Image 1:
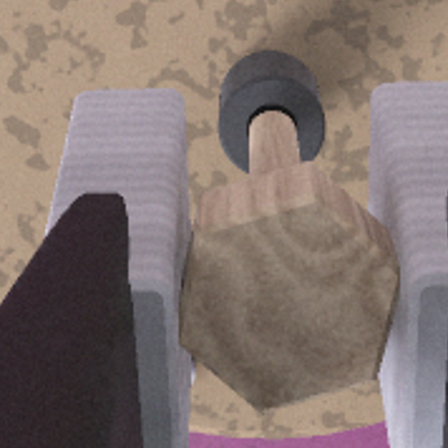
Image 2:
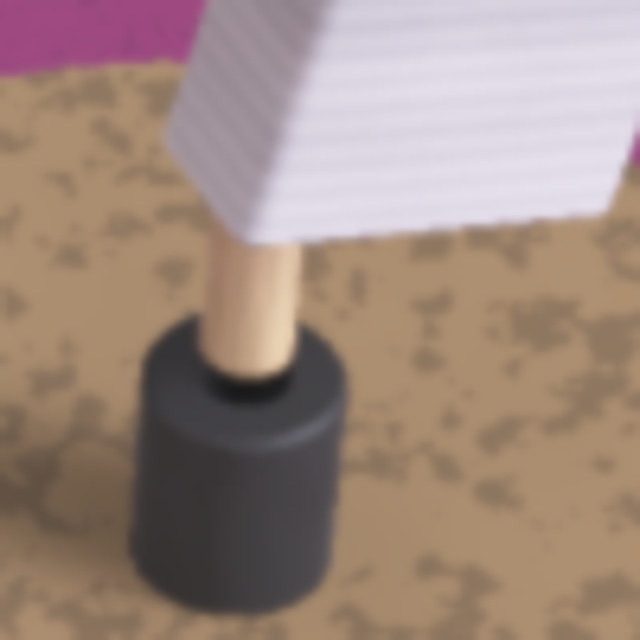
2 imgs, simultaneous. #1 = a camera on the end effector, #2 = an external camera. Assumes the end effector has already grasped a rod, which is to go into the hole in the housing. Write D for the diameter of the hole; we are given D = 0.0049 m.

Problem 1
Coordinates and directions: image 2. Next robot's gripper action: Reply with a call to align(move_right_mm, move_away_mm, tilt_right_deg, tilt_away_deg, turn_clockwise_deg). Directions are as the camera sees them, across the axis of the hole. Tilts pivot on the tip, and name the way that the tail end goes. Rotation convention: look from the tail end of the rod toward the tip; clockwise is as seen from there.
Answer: align(0.0, 0.0, 0, 0, 0)
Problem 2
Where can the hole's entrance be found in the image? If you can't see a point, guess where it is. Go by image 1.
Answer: [271, 128]
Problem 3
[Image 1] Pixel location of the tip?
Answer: [272, 132]
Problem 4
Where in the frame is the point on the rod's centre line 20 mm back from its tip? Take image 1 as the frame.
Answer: [278, 198]
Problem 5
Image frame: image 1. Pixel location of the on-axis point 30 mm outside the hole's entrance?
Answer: [281, 234]
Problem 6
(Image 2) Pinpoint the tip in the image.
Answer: [246, 352]
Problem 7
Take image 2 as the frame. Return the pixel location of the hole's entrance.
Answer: [244, 372]
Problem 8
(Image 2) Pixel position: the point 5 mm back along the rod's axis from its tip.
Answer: [252, 275]
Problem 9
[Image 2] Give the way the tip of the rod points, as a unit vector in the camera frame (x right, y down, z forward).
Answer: [-0.06, 0.67, 0.74]
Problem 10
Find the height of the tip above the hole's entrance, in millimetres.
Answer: 1.4
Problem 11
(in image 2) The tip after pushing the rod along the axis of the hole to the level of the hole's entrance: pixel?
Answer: [244, 372]
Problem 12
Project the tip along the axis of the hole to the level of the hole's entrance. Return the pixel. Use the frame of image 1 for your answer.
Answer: [271, 128]
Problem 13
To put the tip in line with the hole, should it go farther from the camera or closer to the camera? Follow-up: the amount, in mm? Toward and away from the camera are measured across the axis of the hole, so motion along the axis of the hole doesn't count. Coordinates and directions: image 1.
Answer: 0.0 mm
